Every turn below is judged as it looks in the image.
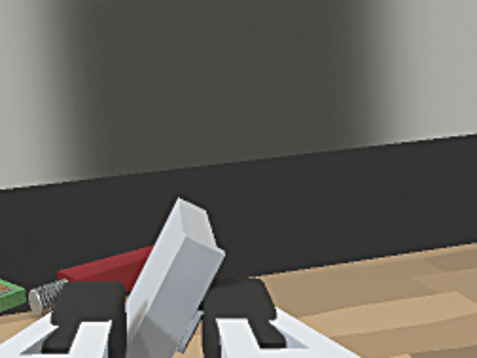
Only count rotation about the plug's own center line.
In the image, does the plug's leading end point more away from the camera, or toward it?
Away
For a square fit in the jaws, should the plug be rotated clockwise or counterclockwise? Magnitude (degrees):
Counterclockwise, 27 degrees
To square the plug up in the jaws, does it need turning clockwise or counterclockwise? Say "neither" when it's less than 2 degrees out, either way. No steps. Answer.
Counterclockwise
